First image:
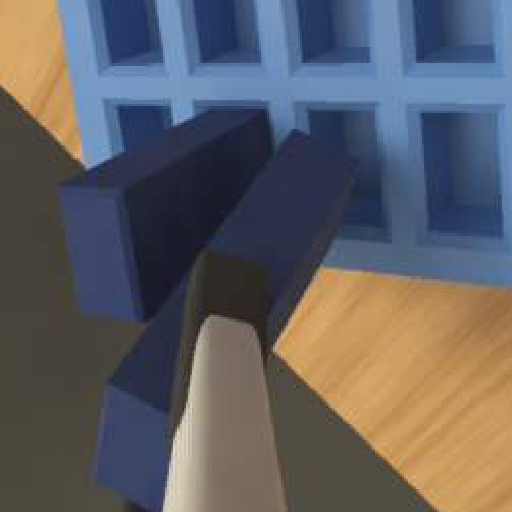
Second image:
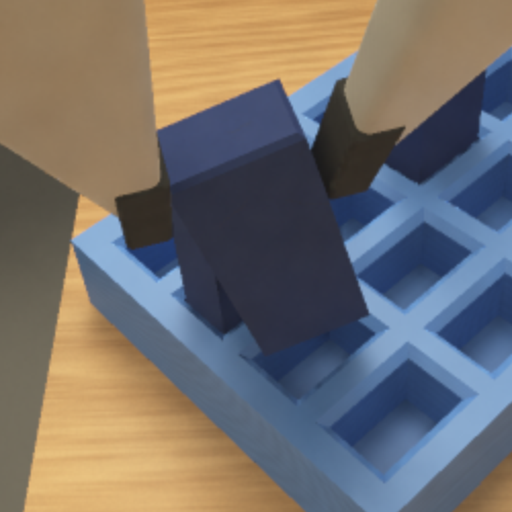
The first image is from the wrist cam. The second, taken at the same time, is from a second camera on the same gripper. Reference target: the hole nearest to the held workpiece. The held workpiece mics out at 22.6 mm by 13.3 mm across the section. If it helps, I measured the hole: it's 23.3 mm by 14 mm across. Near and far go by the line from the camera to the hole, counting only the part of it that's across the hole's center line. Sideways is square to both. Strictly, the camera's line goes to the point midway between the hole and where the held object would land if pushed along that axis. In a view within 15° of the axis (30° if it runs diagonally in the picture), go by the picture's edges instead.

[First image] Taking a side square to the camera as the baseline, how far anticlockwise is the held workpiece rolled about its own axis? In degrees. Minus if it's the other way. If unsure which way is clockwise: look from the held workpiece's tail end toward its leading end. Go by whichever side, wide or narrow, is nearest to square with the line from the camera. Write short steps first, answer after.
Across its leading end, its midline runs from (287, 173) to (343, 199)
Square to the camera, that would run from (288, 169) to (341, 203)
So it's rolled about 11° anticlockwise
Answer: +11

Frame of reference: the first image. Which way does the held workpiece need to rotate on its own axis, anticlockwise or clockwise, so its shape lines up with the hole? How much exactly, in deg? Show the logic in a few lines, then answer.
Across its leading end, its midline runs from (287, 173) to (343, 199)
Matched to the hole, that would run from (287, 185) to (343, 187)
So it's rolled about 27° clockwise
Answer: 27° anticlockwise

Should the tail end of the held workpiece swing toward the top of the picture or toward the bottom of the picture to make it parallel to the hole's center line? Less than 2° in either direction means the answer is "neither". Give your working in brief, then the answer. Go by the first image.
Leading end at (314, 186)
50 mm back along its center line: (183, 391)
If it were straight, that would be at (157, 310)
The difference has a component of 80.9 px toward the bottom of the picture
At about 7.3 px/mm, that's 80.9 / 7.3 = 11.1 mm
Its tail end leans asin(11.1 / 50) = 13° that way, so its leading end points toward the top of the picture
Answer: up

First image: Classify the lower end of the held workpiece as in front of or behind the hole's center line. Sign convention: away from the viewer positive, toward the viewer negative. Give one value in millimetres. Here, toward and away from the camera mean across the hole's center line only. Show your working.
The first image: leading end at (314, 186), hole at (341, 172)
The second image: leading end at (307, 310), hole at (313, 340)
Let g be the gap along the axis, d the offset away from the first image's camera, and s the offset downward in the first image
s ≈ -1.0 mm
In the first image it looks 5.5 mm out along the axis: 0.52 g + 0.86 d = 5.5
In the second image it looks -0.9 mm across the axis (right is positive): -0.98 d - 0.17 s = -0.9
Solving: g = 8.8 mm, d = 1.1 mm
Answer: +1.1
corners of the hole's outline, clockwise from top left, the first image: (302, 111), (371, 113), (381, 232), (314, 226)
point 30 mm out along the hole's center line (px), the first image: (267, 232)
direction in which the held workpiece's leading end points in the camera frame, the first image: [0.39, -0.52, 0.76]
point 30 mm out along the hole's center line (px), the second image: (308, 245)
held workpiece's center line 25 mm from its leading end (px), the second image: (279, 251)
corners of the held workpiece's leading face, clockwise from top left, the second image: (253, 306), (344, 269), (364, 315), (269, 352)
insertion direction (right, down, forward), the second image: [0.12, 0.72, 0.69]
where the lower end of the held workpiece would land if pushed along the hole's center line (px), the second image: (309, 336)
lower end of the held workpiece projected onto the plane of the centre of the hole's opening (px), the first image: (334, 171)
